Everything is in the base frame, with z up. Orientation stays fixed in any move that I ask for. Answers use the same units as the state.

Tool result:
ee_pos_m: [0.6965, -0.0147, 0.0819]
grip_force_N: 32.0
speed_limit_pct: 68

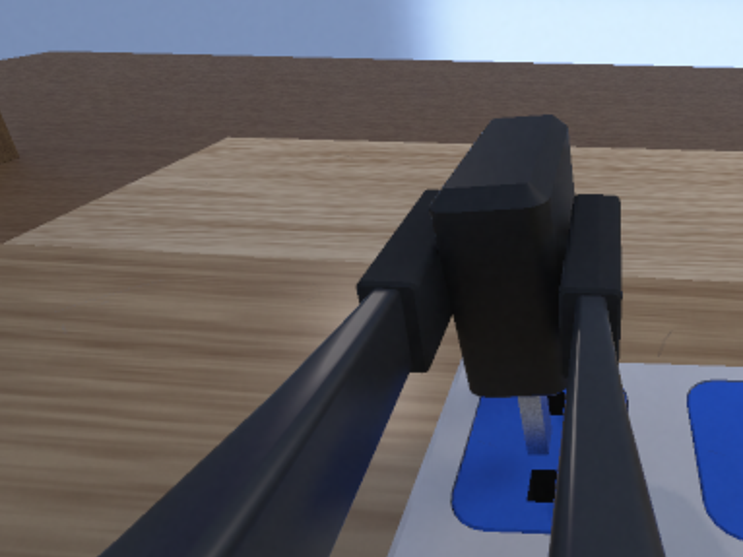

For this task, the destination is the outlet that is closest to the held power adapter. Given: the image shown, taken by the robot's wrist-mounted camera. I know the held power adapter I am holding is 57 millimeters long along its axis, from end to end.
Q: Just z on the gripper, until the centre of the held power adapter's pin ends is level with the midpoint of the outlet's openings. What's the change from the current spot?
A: [0.0000, 0.0000, -0.0052]
